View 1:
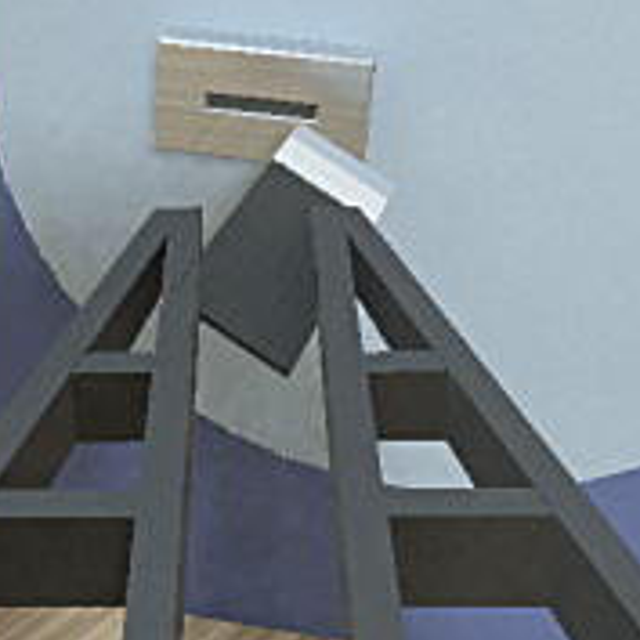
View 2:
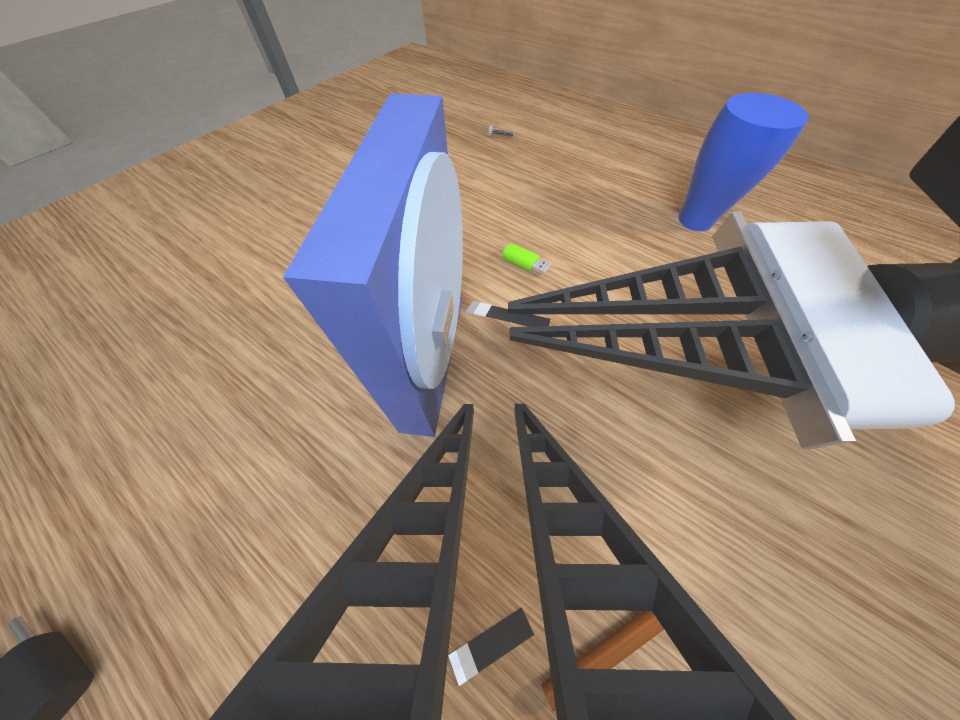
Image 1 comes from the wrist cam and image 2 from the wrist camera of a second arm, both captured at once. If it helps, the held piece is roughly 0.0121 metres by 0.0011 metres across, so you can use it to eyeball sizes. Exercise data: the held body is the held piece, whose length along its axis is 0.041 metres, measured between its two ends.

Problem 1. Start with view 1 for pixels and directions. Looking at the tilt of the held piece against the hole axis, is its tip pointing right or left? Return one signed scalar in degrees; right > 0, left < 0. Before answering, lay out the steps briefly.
Tip at [345, 157]
30 mm back along its center line: [265, 279]
If it were straight, that would be at [320, 287]
The difference has a component of 55.2 px left
At about 11.23 px/mm, that's 55.2 / 11.23 = 4.9 mm
Its tail end leans asin(4.9 / 30) = 9° that way, so its tip points right
So: 9
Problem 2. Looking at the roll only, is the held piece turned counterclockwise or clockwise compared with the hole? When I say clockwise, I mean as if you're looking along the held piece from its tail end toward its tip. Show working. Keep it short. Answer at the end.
Across its tip, its midline runs from [297, 126] to [393, 188]
Matched to the hole, that would run from [291, 147] to [400, 167]
So it's rolled about 25° clockwise
So: Clockwise
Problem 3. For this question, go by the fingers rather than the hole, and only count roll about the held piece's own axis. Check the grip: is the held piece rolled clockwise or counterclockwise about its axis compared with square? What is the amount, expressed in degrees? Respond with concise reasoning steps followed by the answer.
Across its tip, its midline runs from [297, 126] to [393, 188]
Square in the fingers, that would run from [291, 151] to [400, 163]
So it's rolled about 30° clockwise
So: Clockwise, 30°
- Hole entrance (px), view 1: [260, 107]
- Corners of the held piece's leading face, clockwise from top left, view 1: [300, 122], [395, 184], [390, 192], [295, 130]
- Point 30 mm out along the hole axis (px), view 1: [221, 219]
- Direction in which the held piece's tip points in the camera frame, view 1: [0.33, -0.27, 0.90]
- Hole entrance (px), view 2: [448, 319]
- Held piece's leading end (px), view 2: [469, 306]
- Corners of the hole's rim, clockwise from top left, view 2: [450, 308], [451, 310], [446, 331], [446, 329]
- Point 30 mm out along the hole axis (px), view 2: [509, 325]
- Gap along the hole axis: 8.9 mm
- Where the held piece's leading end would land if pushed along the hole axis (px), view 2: [452, 304]
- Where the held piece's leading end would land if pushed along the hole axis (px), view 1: [351, 126]
